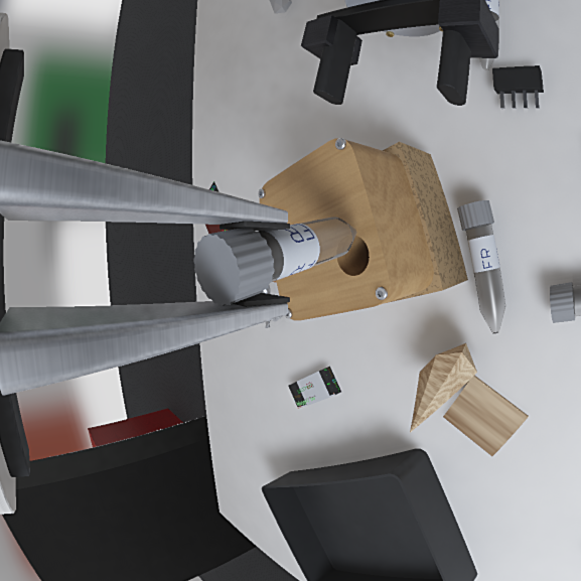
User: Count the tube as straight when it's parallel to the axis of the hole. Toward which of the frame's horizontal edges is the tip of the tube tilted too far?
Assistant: Toward the top edge
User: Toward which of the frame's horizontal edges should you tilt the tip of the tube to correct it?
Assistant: Toward the bottom edge
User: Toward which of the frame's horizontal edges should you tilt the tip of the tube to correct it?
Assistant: Toward the bottom edge
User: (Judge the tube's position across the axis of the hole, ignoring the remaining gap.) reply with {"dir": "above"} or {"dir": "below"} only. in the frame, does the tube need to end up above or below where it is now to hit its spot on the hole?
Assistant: {"dir": "below"}
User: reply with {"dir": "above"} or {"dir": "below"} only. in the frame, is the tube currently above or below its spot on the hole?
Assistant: {"dir": "above"}
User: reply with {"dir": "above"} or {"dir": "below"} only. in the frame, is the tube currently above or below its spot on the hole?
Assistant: {"dir": "above"}
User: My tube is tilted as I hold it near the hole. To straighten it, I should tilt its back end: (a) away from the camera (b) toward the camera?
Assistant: a
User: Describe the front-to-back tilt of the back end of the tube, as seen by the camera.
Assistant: Leaning toward the camera
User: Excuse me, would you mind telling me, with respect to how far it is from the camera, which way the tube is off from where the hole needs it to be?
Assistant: Too near the camera
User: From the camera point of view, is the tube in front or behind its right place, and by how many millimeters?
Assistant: In front, 3.4 mm
